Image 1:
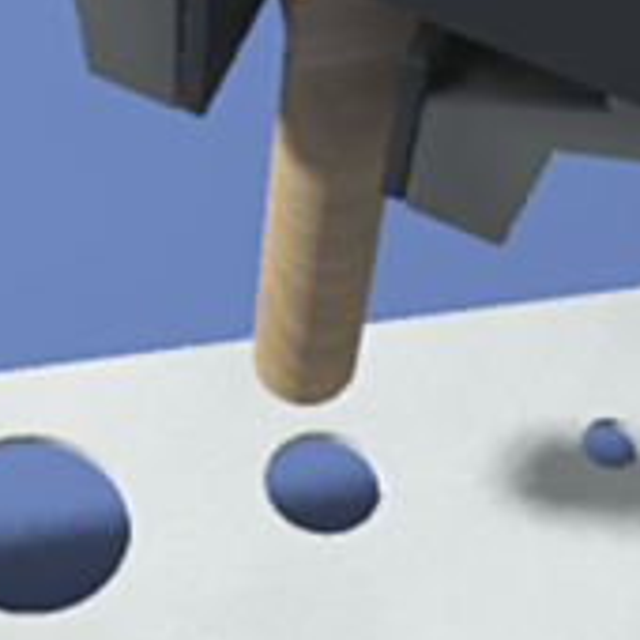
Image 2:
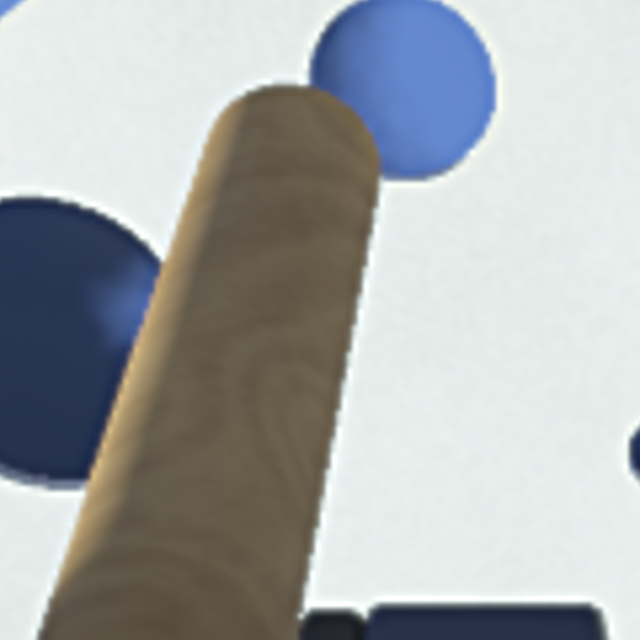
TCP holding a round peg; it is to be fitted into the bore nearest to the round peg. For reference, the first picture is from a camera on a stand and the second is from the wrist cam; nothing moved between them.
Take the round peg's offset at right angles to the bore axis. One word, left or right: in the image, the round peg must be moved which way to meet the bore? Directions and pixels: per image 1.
right
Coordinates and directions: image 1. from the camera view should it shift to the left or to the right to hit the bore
to the right
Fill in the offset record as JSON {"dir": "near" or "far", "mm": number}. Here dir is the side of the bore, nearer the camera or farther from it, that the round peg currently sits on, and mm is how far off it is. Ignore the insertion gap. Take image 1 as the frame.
{"dir": "far", "mm": 1.3}
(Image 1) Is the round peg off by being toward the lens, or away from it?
Away from the lens, 1.3 mm.
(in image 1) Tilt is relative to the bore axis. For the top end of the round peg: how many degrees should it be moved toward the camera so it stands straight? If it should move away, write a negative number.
-8°
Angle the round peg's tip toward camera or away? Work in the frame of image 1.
toward
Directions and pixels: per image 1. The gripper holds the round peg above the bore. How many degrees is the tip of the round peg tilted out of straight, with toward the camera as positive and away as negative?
-8°
